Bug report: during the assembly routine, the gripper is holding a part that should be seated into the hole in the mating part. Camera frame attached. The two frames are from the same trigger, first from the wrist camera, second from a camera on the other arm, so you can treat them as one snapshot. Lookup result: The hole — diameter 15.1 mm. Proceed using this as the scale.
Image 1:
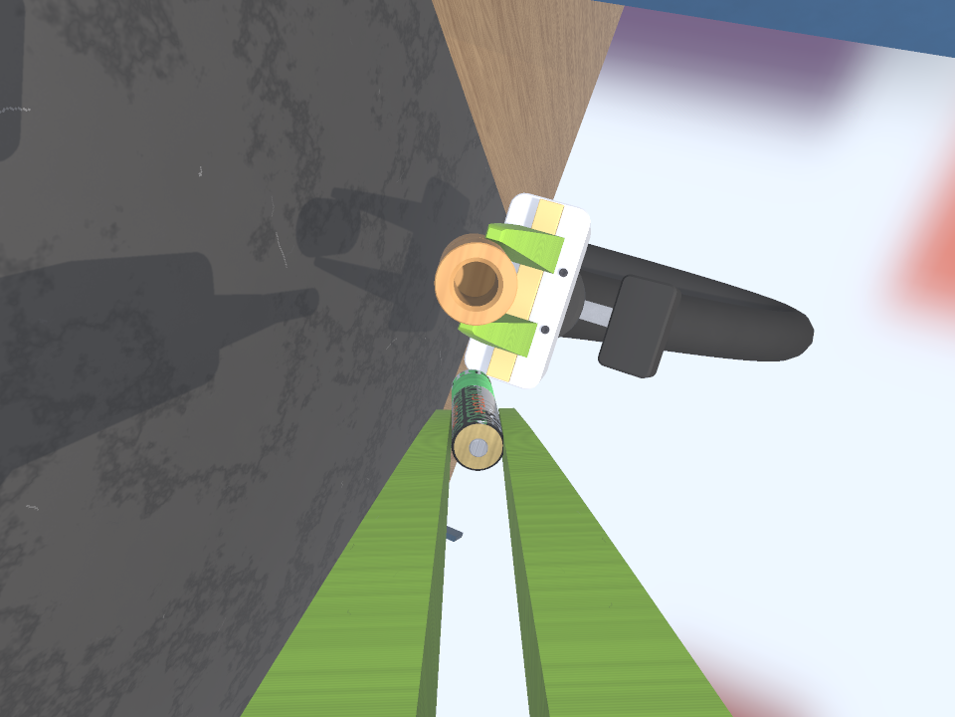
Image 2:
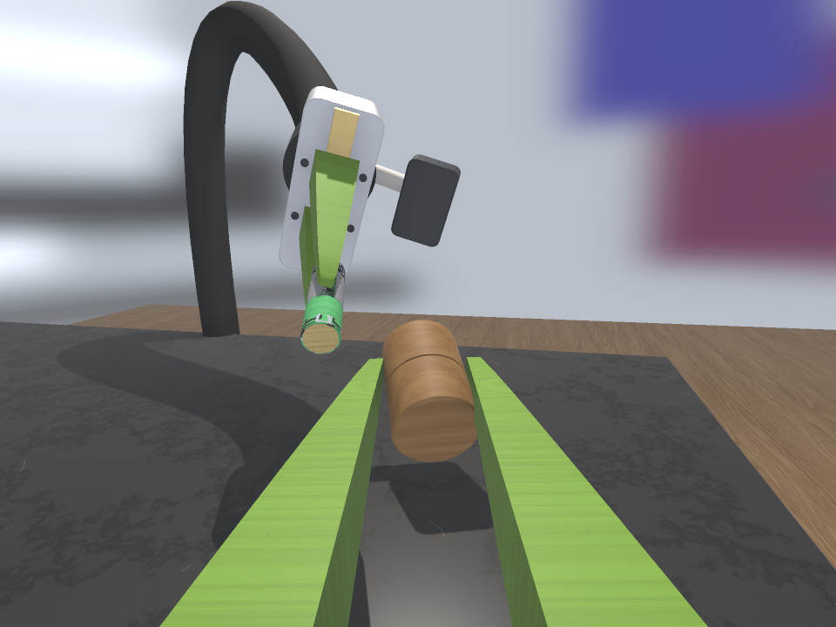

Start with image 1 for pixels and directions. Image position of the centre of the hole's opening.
(476, 285)
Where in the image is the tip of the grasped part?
(471, 388)
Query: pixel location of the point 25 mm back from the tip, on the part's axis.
(474, 413)
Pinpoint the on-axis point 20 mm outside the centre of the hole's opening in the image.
(477, 295)
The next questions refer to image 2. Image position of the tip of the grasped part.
(320, 338)
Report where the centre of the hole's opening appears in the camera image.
(419, 350)
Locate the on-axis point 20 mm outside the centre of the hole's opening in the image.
(412, 321)
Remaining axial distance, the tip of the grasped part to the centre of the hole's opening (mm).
0 mm
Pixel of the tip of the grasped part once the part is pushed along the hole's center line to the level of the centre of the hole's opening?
(320, 339)
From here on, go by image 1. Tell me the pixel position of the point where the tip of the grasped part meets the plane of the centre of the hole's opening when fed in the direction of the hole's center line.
(471, 388)
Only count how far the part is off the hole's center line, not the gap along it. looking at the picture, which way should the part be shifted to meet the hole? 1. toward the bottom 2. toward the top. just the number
2
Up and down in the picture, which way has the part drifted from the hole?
Down
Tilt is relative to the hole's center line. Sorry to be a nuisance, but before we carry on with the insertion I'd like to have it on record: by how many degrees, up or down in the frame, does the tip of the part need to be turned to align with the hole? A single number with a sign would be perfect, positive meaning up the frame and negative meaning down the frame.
+1.9°
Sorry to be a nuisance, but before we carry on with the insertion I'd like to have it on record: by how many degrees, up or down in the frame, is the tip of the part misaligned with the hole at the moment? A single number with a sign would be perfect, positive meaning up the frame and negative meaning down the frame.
-1.9°
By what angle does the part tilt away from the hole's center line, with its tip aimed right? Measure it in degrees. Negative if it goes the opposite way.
-1.0
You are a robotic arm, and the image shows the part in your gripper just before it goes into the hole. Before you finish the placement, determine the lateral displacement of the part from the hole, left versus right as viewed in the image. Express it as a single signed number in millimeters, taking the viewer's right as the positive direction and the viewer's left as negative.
-2 mm
